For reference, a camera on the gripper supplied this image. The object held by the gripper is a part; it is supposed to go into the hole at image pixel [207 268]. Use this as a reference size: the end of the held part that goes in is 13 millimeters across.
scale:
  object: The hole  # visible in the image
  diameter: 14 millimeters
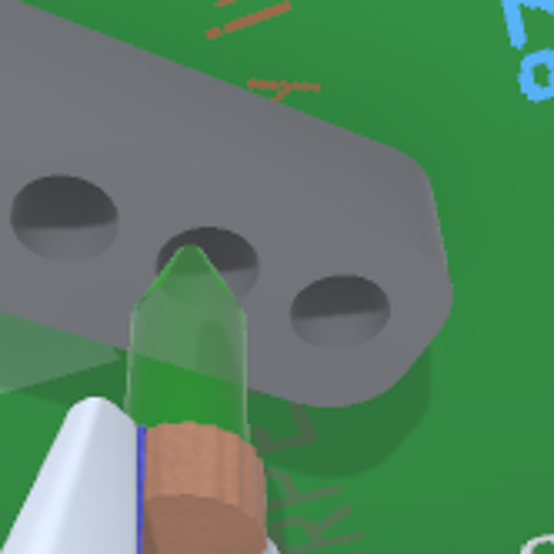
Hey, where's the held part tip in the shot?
(190,254)
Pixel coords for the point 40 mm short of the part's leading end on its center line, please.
(183,527)
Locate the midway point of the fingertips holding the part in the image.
(180,478)
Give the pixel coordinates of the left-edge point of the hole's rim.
(155,268)
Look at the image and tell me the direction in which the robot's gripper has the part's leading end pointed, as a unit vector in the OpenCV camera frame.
[0.01, -0.78, 0.62]
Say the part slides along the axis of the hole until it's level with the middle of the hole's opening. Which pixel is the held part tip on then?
(190,193)
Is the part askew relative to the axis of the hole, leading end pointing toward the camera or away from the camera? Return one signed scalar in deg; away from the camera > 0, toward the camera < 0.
-1
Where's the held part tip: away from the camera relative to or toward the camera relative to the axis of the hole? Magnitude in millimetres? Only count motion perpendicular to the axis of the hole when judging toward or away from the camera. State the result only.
toward, 12.3 mm
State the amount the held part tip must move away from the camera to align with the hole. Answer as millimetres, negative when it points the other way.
12.3
